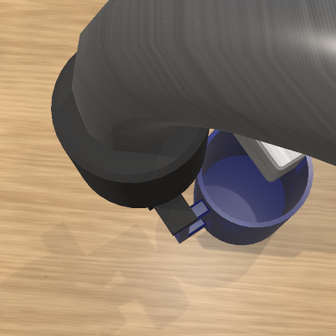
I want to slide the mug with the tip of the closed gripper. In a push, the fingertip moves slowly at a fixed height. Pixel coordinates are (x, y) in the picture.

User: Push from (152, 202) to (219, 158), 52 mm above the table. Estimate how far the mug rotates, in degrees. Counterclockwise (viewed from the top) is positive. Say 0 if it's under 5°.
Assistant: -33
